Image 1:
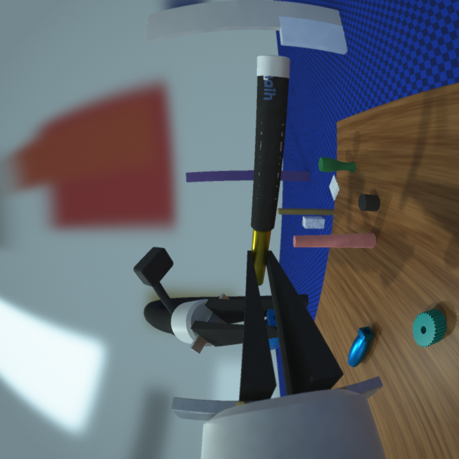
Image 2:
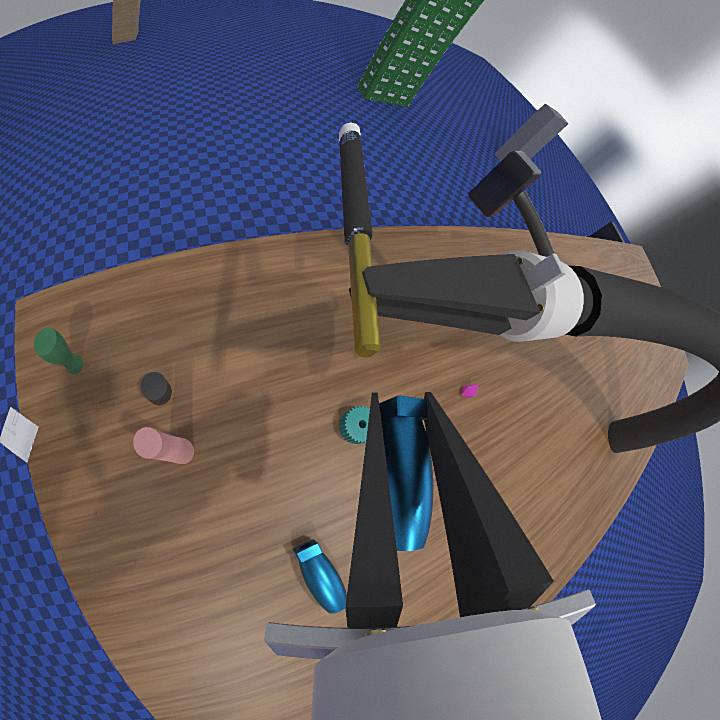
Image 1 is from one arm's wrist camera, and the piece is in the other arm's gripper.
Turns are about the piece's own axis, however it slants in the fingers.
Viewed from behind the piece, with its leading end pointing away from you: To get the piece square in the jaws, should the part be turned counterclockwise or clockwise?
Counterclockwise
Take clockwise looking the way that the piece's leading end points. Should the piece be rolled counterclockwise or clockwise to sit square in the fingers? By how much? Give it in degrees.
Counterclockwise, 27 degrees
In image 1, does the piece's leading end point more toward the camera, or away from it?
Toward
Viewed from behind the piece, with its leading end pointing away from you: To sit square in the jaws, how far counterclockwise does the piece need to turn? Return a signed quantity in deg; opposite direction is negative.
27
